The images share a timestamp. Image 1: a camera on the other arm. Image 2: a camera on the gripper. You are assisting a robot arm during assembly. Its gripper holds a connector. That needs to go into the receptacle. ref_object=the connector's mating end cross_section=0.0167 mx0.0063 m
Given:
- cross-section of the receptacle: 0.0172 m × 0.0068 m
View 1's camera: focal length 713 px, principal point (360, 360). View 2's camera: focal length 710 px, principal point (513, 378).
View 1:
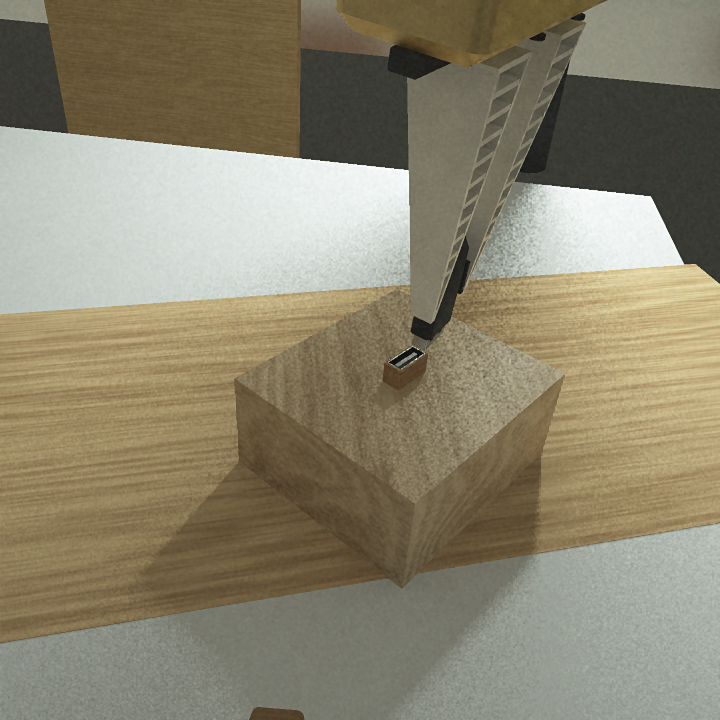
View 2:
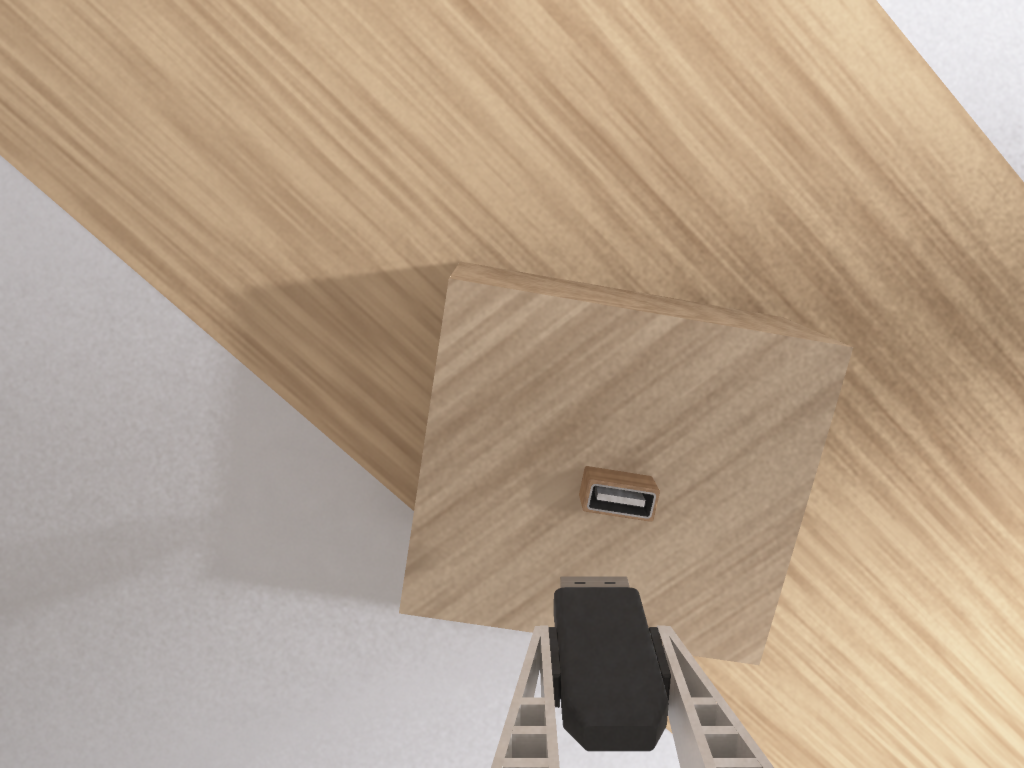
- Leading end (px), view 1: (427, 338)
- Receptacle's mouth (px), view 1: (406, 357)
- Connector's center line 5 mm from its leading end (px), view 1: (429, 328)
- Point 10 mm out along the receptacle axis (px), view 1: (408, 339)
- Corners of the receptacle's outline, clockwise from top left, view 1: (388, 362), (412, 346), (424, 353), (400, 369)
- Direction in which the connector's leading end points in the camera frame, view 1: [-0.13, 0.76, 0.64]
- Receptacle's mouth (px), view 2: (621, 501)
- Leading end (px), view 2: (593, 586)
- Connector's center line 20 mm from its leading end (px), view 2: (602, 640)
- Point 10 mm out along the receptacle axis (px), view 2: (627, 517)
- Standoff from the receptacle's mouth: 22 mm
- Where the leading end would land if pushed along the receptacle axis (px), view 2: (583, 544)
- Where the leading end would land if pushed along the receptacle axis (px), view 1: (421, 380)
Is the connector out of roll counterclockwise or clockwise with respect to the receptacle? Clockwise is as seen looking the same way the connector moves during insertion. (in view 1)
Counterclockwise
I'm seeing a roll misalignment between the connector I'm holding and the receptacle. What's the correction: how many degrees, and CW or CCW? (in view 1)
10° CW
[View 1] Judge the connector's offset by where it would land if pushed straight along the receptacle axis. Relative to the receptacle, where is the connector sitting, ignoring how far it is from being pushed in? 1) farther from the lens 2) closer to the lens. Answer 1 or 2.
2
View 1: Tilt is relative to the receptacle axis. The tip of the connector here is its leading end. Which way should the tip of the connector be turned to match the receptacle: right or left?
Right
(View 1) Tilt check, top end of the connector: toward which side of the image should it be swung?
Left
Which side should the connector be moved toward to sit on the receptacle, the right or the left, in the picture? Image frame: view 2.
right
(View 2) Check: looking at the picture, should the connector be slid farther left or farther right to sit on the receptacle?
Farther right
